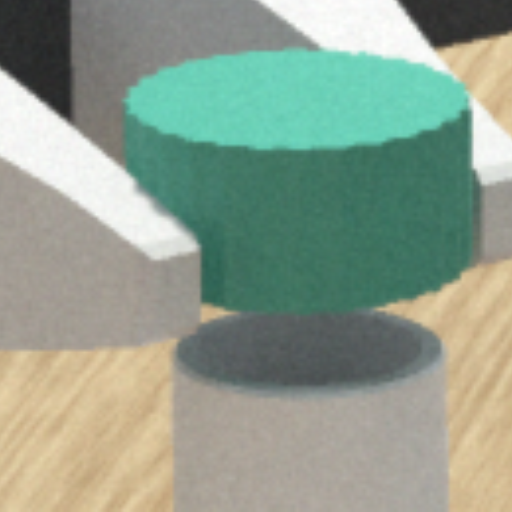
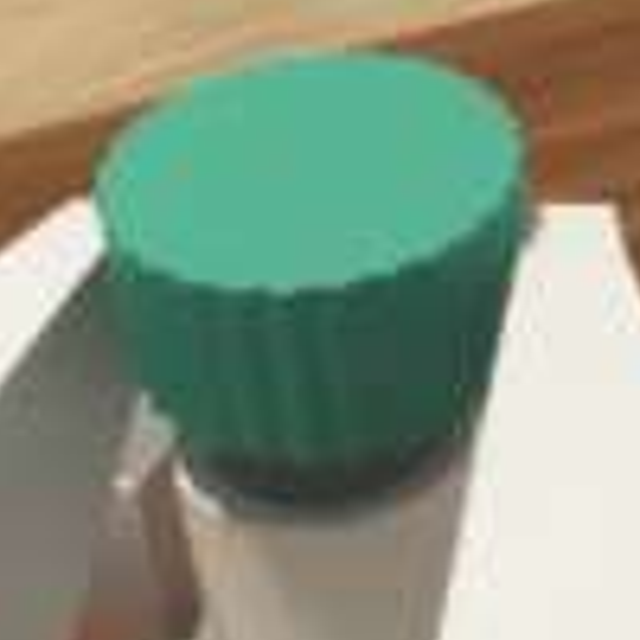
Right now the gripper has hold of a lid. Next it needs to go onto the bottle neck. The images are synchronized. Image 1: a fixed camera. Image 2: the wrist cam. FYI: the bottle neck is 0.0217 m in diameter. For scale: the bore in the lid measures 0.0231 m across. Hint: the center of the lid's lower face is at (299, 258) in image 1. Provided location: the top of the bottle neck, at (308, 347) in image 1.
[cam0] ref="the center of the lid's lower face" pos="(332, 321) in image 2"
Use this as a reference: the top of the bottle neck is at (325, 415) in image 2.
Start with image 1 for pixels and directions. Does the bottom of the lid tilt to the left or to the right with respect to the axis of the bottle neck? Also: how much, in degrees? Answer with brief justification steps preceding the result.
Bottom at (299, 258)
10 mm back along its center line: (298, 135)
If it were straight, that would be at (297, 135)
The difference has a component of 0.1 px to the right
At about 12.91 px/mm, that's 0.1 / 12.91 = 0.0 mm
Its top leans asin(0.0 / 10) = 0° that way
Final answer: 0 deg
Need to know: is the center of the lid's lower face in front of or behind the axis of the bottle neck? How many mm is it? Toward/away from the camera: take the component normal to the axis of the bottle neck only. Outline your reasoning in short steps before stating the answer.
Image 1: bottom at (299, 258), bottle neck at (308, 347)
Image 2: bottom at (332, 321), bottle neck at (325, 415)
Let g be the gap along the axis, d the offset away from image 1's camera, and s the offset to the right in image 1
s ≈ -0.6 mm
In image 1 it looks 6.8 mm out along the axis: 0.95 g + 0.33 d = 6.8
In image 2 it looks 1.4 mm across the axis (right is positive): -0.77 d - 0.63 s = 1.4
Solving: g = 7.6 mm, d = -1.3 mm
Final answer: 1.3 mm in front
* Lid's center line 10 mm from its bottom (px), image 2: (314, 198)
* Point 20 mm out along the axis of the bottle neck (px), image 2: (289, 175)
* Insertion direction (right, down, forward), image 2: [0.07, 0.84, 0.54]
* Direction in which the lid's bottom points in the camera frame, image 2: [0.08, 0.84, 0.54]
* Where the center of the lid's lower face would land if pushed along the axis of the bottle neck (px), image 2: (344, 408)
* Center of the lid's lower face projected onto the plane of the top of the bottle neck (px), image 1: (301, 353)
